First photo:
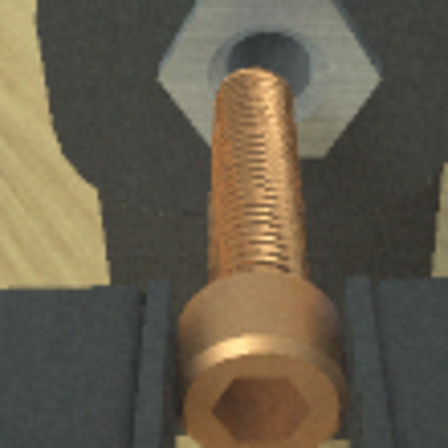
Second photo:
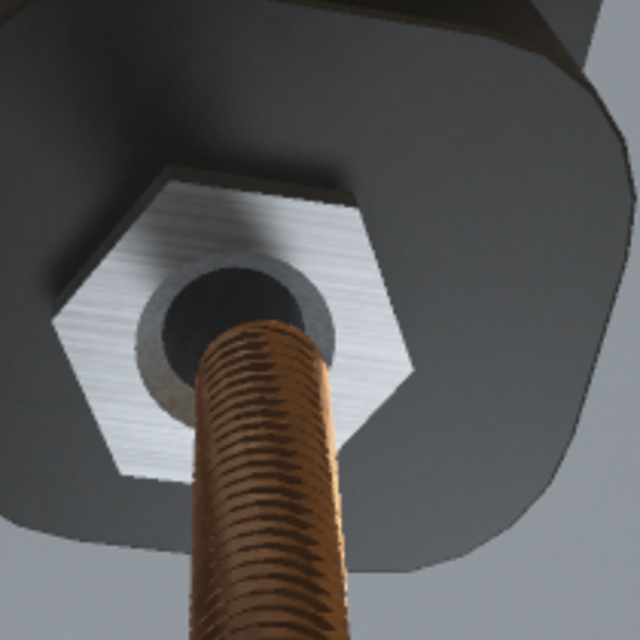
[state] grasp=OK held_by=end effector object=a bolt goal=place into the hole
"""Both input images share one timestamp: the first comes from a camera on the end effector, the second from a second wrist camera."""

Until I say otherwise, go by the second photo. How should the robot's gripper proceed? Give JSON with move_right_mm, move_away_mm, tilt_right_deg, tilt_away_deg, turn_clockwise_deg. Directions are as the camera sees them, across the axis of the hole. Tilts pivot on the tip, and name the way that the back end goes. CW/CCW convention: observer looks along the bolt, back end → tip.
{"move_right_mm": -1.3, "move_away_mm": -0.4, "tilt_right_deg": 5, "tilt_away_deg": -3, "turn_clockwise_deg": 0}
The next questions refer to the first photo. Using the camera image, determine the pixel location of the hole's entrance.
(268, 78)
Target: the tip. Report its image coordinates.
(253, 101)
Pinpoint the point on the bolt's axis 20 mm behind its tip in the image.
(256, 221)
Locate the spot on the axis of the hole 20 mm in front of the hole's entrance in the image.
(260, 206)
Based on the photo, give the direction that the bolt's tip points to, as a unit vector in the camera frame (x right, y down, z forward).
[-0.01, -0.60, 0.80]
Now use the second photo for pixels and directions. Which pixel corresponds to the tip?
(262, 376)
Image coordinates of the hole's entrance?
(235, 346)
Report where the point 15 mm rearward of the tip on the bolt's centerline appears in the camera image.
(266, 515)
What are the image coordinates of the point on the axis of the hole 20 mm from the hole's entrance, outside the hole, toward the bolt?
(263, 507)
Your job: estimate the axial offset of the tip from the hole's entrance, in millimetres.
3.9 mm
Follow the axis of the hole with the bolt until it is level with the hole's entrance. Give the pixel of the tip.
(256, 348)
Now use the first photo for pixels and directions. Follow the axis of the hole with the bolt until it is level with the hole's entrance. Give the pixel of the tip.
(255, 79)
